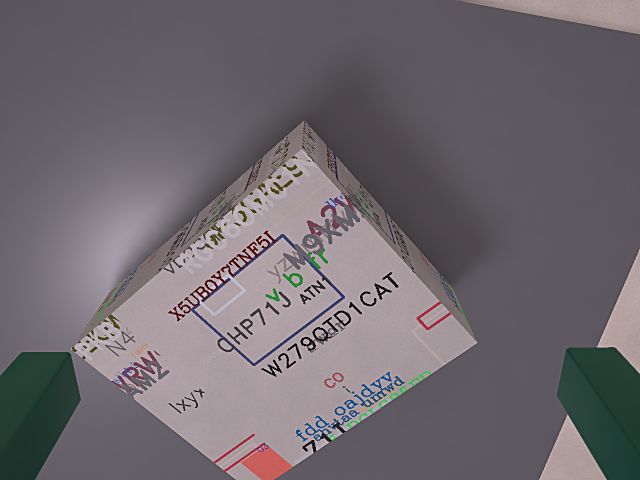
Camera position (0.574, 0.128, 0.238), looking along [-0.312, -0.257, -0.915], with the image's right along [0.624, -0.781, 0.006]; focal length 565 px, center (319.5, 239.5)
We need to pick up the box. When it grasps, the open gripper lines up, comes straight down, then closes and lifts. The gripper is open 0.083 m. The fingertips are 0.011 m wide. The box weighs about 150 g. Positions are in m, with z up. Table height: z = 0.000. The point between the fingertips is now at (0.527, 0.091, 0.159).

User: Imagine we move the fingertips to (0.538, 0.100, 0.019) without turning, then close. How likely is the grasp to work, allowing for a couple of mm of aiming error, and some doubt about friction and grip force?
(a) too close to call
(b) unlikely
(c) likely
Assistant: b
